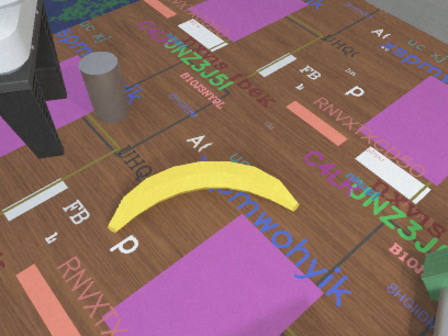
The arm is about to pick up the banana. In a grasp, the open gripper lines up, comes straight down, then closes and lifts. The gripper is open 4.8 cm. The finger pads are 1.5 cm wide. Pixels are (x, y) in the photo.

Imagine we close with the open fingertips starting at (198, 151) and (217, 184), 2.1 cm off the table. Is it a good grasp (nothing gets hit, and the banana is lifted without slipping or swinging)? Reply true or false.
false
